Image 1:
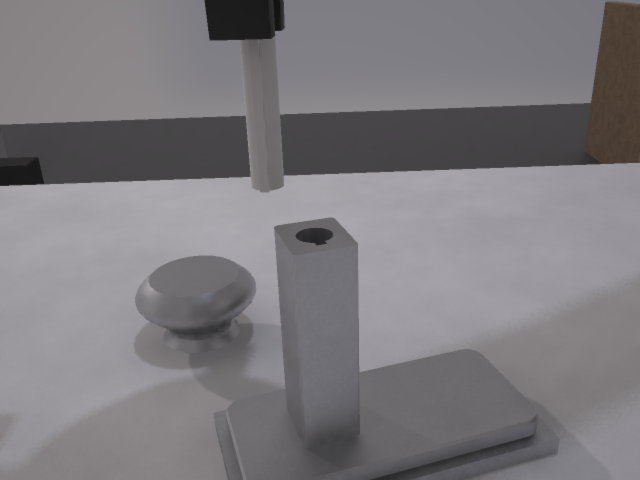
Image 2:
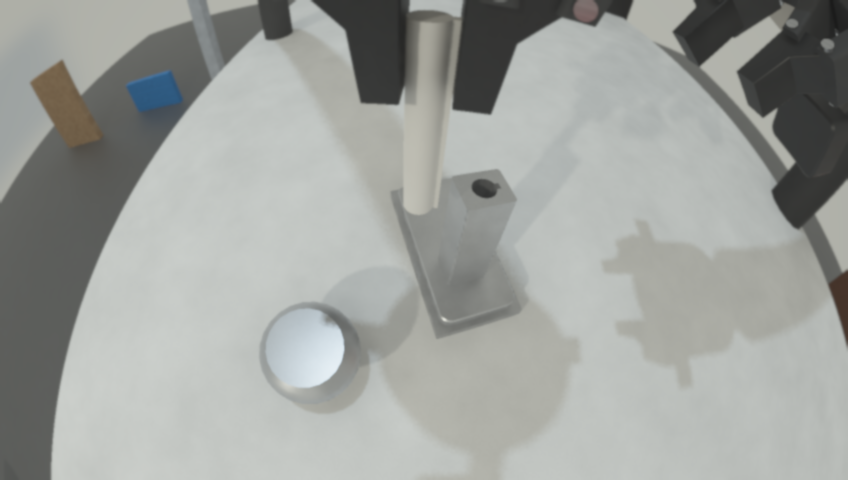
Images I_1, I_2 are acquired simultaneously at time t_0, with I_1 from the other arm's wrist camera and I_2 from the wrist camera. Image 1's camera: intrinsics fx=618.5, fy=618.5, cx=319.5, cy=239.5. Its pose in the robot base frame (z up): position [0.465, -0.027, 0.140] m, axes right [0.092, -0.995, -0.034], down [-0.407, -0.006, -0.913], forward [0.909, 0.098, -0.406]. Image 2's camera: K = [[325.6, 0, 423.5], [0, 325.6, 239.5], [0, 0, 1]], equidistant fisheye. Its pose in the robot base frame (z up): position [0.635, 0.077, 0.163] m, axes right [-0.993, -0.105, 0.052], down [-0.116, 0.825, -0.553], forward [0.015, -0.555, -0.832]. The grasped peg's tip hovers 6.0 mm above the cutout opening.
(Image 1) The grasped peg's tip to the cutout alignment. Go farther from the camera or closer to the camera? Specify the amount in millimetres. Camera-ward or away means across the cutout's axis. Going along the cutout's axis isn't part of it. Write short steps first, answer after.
Image 1: bottom at [267, 185], cutout at [314, 235]
Image 2: bottom at [418, 203], cutout at [484, 188]
Let g be the gap along the axis, d the offset away from image 1's camera, and s the offset to the right in image 1
s ≈ -12.4 mm
In image 1 it looks 15.5 mm out along the axis: 0.92 g + 0.4 d + 0.02 s = 15.5
In image 2 it looks -19.6 mm across the axis (right is positive): -0.93 d - 0.36 s = -19.6
Solving: g = 5.9 mm, d = 25.9 mm
=> closer, 25.9 mm
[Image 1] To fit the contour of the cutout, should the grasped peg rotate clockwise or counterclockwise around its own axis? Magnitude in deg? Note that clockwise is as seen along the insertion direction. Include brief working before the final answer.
Across its bottom, its midline runs from [251, 185] to [283, 185]
Matched to the cutout, that would run from [252, 187] to [283, 183]
So it's rolled about 22° clockwise
=> counterclockwise, 22 deg
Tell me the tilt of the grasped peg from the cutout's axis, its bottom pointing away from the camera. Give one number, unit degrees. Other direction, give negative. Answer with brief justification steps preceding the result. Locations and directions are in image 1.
Bottom at [267, 185]
30 mm back along its center line: [260, 84]
If it were straight, that would be at [260, 84]
The difference has a component of 0.0 px closer to the camera
At about 0.62 px/mm, that's 0.0 / 0.62 = 0.0 mm
Its back end leans asin(0.0 / 30) = 0° that way
=> 0
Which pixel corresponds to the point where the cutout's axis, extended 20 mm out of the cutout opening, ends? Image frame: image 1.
[311, 163]
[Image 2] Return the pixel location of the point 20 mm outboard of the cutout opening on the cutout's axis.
[495, 148]
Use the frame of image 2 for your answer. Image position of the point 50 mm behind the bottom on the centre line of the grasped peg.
[426, 62]
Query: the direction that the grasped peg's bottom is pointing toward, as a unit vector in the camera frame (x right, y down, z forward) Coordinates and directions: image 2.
[-0.05, 0.55, 0.83]
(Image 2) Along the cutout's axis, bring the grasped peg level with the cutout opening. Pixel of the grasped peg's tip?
[417, 214]
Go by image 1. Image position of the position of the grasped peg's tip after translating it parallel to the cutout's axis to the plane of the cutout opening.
[269, 203]
